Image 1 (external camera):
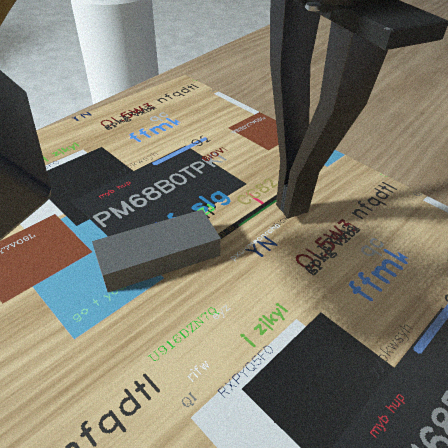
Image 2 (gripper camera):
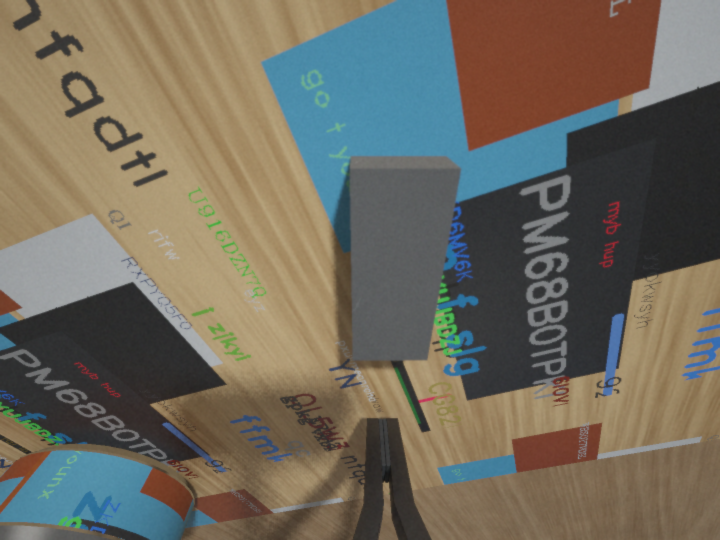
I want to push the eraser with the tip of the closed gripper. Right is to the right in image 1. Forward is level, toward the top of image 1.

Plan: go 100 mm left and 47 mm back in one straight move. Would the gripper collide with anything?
Yes
